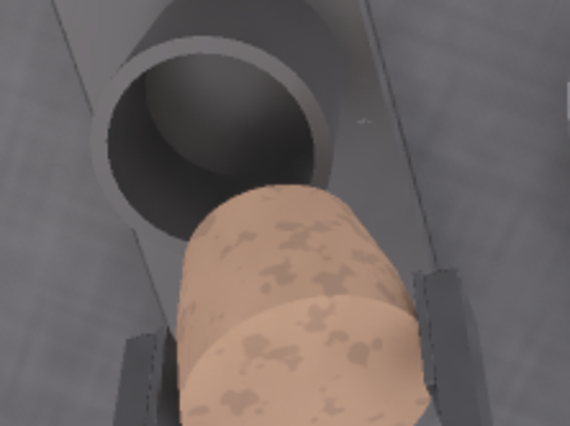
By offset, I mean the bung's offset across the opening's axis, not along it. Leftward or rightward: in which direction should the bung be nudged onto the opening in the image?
Leftward
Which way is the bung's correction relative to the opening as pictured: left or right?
Left
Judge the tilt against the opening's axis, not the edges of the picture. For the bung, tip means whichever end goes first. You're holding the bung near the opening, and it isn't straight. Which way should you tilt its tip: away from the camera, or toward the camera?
away
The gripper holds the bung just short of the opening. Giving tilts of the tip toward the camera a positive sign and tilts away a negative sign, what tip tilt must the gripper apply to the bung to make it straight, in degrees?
-8°
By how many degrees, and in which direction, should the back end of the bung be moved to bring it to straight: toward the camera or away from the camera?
8°, toward the camera
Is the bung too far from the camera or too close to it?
Too far from the camera, by 5.9 mm.
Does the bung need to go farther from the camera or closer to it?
Closer to the camera, by 5.9 mm.
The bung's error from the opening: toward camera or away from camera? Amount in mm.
Away from camera, 5.9 mm.
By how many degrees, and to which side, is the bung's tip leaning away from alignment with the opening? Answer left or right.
20 degrees, left
